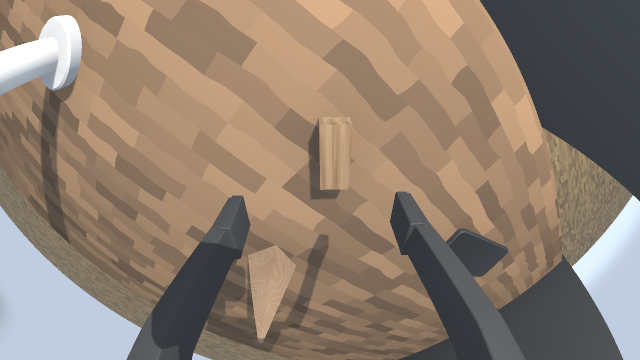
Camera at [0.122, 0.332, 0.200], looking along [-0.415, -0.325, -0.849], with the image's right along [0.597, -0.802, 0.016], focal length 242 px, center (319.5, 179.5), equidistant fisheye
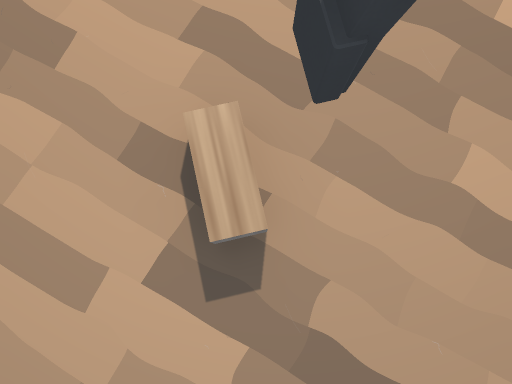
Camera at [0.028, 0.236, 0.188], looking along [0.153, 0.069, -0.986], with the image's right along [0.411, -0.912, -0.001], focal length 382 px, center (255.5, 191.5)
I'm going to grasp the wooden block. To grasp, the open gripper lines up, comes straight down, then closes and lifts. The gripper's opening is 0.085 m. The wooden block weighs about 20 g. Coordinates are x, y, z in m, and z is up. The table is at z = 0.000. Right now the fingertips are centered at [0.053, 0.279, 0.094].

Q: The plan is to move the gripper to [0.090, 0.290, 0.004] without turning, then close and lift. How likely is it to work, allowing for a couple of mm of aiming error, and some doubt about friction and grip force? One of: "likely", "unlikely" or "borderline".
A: borderline
